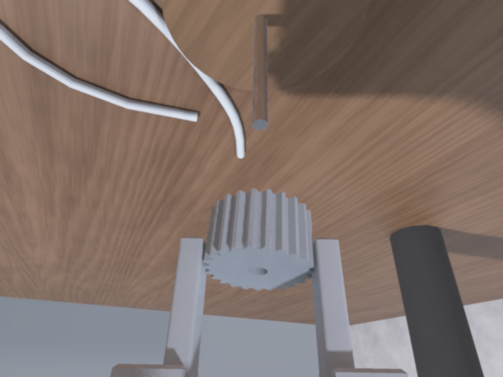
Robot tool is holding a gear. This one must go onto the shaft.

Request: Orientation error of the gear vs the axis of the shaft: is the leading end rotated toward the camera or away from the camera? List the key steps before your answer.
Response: If it were straight, the gear would be seen about 65° from end-on
It's seen about 59° from end-on
Its rear end leans 65 - 59 = 6° toward the camera, so its leading end points away from the camera
So: away
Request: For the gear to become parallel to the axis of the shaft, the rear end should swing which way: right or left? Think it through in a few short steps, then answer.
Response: Leading end at [260, 218]
20 mm back along its center line: [258, 270]
If it were straight, that would be at [260, 273]
The difference has a component of 2.2 px left
At about 3.03 px/mm, that's 2.2 / 3.03 = 0.7 mm
Its rear end leans asin(0.7 / 20) = 2° that way, so its leading end points right
So: right
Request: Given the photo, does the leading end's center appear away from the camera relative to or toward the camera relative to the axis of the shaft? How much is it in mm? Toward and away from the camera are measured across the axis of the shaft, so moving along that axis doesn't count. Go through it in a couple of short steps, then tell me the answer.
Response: Leading end at [260, 218], shaft at [260, 124]
Gap along the axis ≈ 25.0 mm
Pushed straight on, it lands at [260, 161]
Its miss has a component of 36.6 px away from the camera
Scale that way ≈ 1.66 px/mm
Offset = 36.6 / 1.66 = 22.0 mm
So: away, 22.0 mm
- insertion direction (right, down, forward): [0.02, -0.86, 0.50]
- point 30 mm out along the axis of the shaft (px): [259, 202]
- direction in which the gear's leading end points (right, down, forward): [0.06, -0.80, 0.60]
